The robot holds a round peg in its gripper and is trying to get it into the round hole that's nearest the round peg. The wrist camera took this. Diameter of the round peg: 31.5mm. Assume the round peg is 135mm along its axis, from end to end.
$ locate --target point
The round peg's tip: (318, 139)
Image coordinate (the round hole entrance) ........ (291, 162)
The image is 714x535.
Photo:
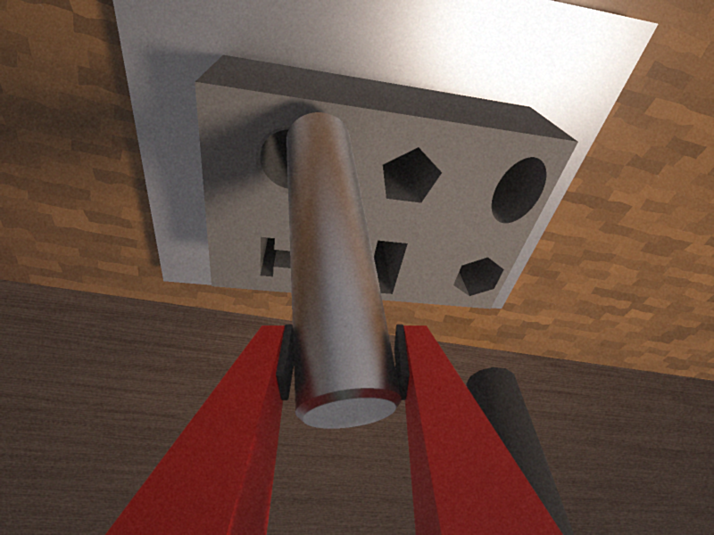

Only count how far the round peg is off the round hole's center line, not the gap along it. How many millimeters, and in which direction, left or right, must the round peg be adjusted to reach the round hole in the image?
12.2 mm, left
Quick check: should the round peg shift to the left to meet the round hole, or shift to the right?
It should shift to the left.
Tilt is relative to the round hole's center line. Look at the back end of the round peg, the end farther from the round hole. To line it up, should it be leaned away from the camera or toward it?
Toward it
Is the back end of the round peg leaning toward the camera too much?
No
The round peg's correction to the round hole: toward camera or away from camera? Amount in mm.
Away from camera, 19.1 mm.
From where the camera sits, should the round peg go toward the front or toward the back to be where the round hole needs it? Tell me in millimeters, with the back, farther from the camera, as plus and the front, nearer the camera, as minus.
+19.1 mm
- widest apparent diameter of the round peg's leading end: 55 px
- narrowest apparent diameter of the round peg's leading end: 47 px
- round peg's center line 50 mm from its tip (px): (326, 209)
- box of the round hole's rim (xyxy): [259, 130, 323, 190]
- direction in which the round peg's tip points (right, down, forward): [-0.13, -0.79, 0.59]
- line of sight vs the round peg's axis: 35°
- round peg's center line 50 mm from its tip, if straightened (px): (316, 184)
